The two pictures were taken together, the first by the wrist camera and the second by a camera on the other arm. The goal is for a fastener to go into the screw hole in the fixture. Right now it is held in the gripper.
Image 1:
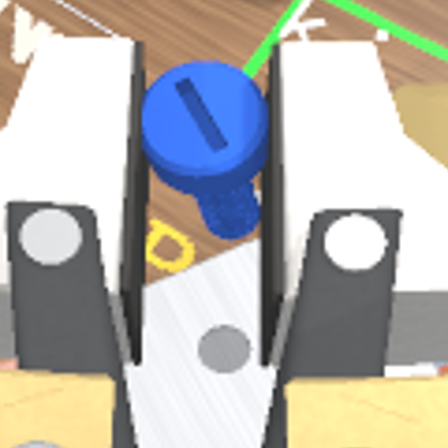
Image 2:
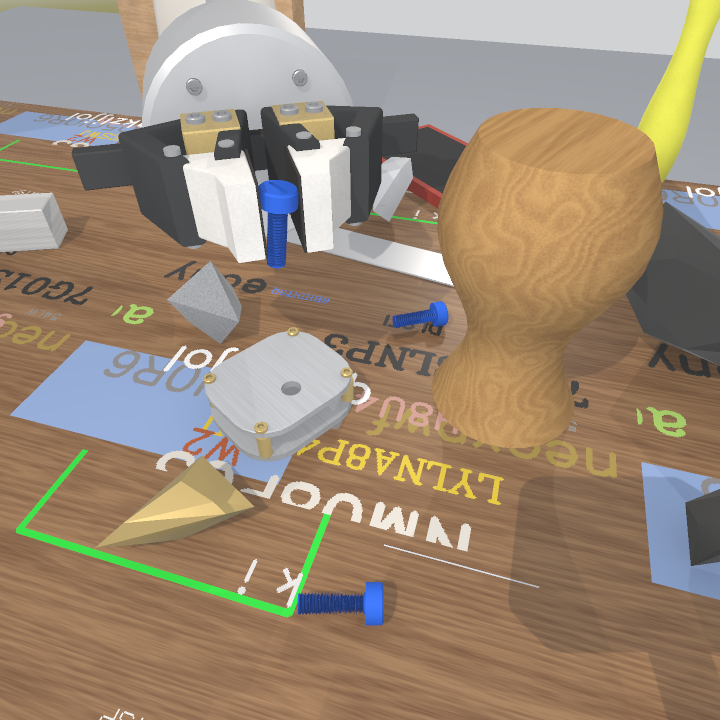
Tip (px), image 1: (232, 215)
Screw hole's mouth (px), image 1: (224, 349)
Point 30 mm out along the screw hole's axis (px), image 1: (229, 286)
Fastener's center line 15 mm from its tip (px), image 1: (214, 158)
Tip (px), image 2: (276, 263)
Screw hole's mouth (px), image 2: (291, 388)
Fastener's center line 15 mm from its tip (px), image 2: (277, 218)
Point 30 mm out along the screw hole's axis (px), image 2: (283, 326)
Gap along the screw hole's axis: 54.8 mm
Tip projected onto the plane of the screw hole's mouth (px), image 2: (292, 387)
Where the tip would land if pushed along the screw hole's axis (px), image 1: (221, 350)

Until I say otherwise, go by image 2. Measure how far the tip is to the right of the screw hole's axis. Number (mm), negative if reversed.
0.4

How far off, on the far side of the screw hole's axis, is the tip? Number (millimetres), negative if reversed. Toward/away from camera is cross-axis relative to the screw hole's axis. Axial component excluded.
0.2

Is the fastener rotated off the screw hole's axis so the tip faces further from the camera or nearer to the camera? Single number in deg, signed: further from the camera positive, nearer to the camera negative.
-1

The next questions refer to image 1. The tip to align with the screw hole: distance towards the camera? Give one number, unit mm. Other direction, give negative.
-0.1

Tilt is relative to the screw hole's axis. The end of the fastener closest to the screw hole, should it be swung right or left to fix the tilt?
It should be swung left.

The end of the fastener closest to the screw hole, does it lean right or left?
It leans right.
